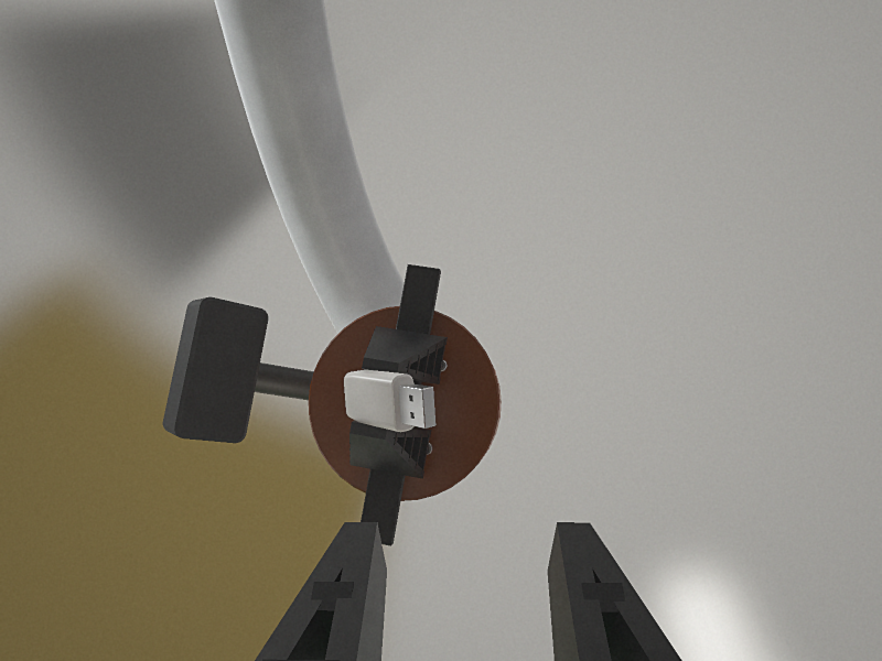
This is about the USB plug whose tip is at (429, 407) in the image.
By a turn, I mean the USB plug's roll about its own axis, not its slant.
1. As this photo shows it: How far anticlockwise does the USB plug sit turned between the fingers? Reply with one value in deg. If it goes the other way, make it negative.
18
